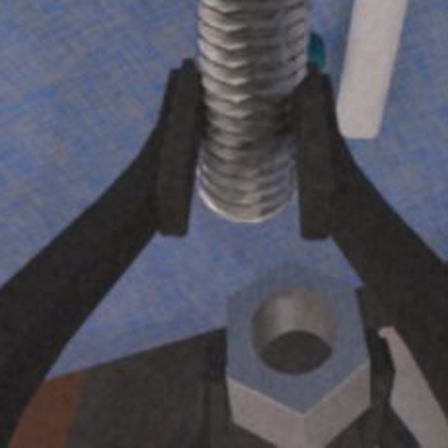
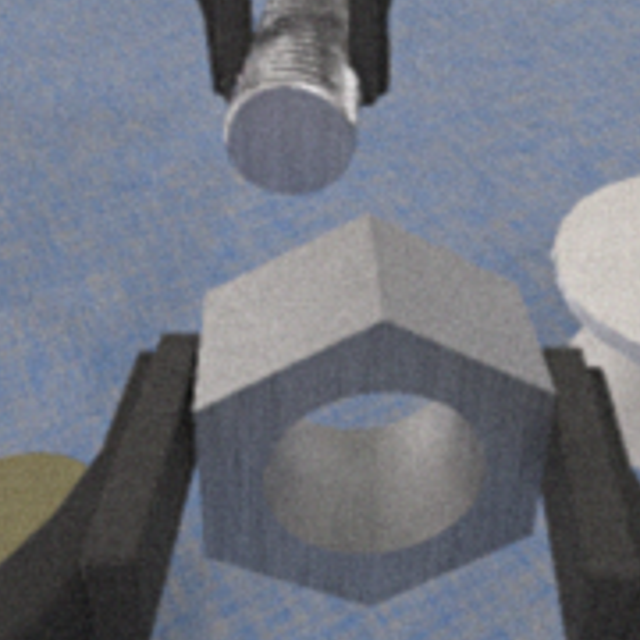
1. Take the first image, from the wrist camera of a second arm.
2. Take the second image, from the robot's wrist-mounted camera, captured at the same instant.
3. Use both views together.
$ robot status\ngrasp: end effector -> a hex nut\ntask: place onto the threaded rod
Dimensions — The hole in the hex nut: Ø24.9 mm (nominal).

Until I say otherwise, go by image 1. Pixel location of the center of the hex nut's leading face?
(294, 328)
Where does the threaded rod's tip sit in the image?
(246, 184)
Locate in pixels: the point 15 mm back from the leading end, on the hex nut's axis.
(296, 360)
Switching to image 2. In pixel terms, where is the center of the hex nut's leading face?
(362, 357)
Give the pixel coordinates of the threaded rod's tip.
(289, 142)
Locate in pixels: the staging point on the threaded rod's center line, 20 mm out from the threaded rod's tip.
(276, 202)
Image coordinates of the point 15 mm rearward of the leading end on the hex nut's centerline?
(372, 442)
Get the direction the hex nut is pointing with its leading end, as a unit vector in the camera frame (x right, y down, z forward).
[-0.13, -0.50, 0.86]
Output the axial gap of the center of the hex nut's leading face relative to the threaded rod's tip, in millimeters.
55.3
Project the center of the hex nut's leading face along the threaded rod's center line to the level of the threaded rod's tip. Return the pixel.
(374, 150)
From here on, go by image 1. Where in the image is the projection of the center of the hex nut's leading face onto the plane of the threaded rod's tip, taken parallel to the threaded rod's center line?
(308, 180)
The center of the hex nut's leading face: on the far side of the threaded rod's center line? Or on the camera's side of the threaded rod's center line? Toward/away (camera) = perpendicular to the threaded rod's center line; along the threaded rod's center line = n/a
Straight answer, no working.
far side
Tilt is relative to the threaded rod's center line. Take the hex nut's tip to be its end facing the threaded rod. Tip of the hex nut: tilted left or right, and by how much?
Left by 7°
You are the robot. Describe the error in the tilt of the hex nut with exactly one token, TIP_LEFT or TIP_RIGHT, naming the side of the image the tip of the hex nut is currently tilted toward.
TIP_LEFT
